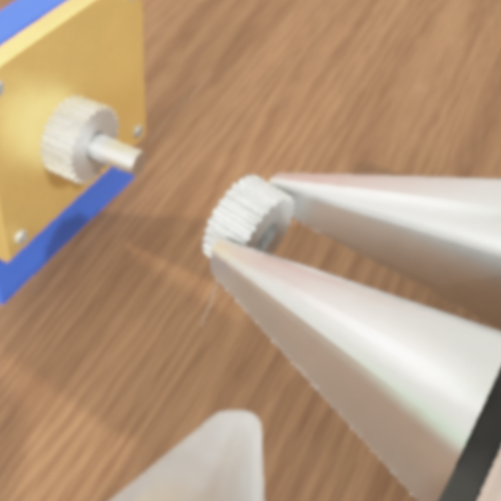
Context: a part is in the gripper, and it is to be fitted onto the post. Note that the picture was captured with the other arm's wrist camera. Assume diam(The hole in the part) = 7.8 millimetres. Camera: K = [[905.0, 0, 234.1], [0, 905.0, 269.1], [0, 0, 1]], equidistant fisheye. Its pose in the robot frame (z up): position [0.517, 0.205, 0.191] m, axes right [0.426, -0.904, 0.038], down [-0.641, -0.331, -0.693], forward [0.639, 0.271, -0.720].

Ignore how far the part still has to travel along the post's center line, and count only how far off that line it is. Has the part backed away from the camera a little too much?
No

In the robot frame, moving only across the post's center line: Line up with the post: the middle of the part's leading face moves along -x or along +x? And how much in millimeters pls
+x, 9.3 mm

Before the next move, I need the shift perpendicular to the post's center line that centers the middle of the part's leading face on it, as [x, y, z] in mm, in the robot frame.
[9.3, -0.9, -5.6]

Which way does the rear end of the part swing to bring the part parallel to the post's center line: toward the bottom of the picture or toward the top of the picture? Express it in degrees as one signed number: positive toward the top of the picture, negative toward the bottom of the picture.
7.9

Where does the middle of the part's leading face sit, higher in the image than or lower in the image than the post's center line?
lower

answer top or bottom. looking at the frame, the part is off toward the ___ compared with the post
bottom
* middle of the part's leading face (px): [231, 215]
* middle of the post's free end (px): [139, 163]
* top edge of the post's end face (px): [144, 151]
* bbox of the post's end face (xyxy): [131, 151, 146, 175]
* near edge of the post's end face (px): [133, 161]
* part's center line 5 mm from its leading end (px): [249, 226]
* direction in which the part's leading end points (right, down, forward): [-0.79, -0.51, 0.34]
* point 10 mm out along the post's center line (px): [172, 177]
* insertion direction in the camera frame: [-0.86, -0.39, 0.33]
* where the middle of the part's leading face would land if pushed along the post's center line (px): [116, 166]
